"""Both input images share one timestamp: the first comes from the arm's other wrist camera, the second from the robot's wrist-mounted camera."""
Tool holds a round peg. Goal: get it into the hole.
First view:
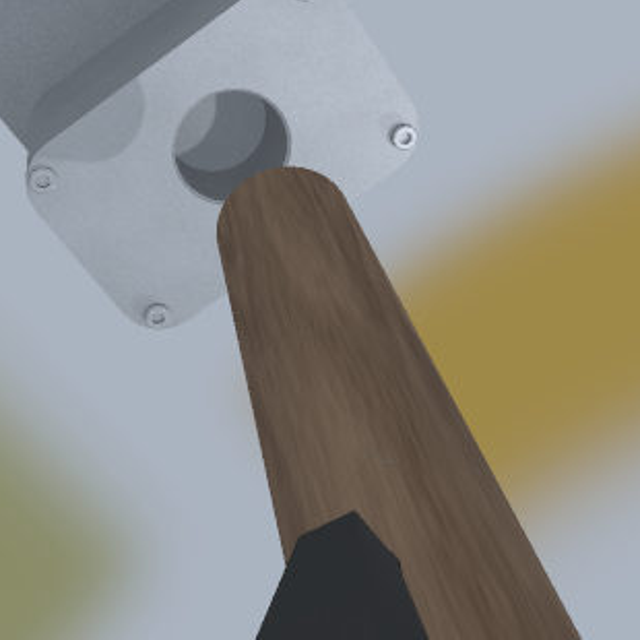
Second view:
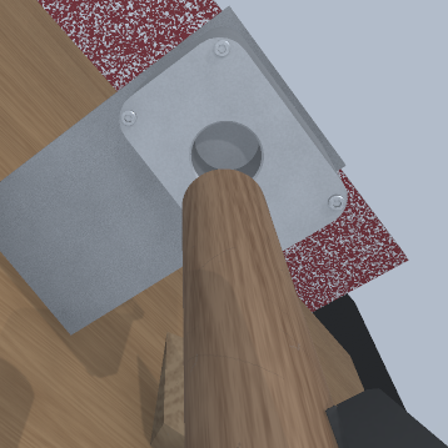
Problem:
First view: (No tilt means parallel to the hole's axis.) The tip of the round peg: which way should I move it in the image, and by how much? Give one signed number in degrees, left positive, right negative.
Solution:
4°
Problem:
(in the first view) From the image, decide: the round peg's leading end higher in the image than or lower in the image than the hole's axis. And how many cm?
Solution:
0.03 cm higher
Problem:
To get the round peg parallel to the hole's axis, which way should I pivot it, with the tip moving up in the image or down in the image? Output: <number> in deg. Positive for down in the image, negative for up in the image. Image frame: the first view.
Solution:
5
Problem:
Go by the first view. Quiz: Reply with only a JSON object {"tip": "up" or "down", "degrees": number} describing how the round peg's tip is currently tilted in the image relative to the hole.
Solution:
{"tip": "up", "degrees": 5}
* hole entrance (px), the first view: [232, 148]
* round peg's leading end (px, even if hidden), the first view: [282, 224]
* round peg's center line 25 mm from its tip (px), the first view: [311, 304]
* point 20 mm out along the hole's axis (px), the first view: [251, 178]
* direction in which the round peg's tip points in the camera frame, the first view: [-0.10, -0.37, 0.93]
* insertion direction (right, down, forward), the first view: [-0.17, -0.28, 0.95]
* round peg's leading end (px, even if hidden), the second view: [222, 203]
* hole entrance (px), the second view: [225, 156]
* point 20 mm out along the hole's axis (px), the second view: [225, 175]
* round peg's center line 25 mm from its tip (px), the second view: [230, 250]
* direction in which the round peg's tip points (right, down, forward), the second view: [0.09, -0.34, 0.94]
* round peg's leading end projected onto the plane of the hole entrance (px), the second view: [225, 156]
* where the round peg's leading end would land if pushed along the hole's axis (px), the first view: [232, 146]
